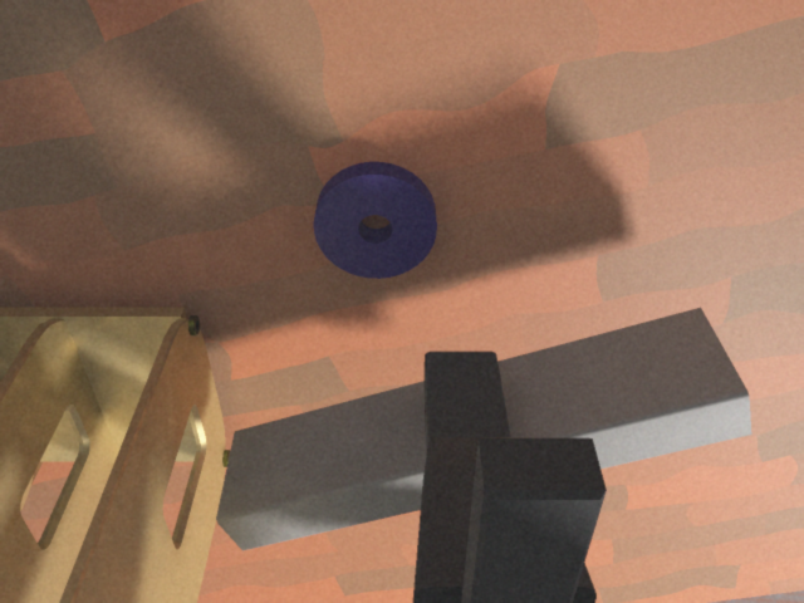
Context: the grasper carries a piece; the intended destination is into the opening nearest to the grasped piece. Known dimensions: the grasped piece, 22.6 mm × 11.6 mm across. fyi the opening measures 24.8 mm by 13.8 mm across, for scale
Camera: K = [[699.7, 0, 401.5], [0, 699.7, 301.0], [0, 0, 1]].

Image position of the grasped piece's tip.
(239, 488)
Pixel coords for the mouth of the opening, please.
(186, 474)
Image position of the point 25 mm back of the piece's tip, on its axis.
(351, 460)
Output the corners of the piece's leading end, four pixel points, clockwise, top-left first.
(234, 428), (259, 461), (244, 552), (215, 521)
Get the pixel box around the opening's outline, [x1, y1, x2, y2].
[163, 404, 206, 548]
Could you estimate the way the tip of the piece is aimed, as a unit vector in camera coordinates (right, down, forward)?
[-0.94, 0.27, 0.19]
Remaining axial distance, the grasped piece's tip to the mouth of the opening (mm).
9.9 mm
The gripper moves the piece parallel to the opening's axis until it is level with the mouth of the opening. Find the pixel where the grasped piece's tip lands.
(191, 488)
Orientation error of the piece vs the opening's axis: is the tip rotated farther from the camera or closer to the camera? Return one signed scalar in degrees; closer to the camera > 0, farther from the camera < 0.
-15
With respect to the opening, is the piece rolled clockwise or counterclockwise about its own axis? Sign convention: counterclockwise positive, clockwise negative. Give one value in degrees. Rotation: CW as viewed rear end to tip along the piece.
0
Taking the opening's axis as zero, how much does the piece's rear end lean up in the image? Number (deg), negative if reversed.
+13
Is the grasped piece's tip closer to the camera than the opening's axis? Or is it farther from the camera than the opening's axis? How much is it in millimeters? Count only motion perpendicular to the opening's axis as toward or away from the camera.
3.9 mm farther
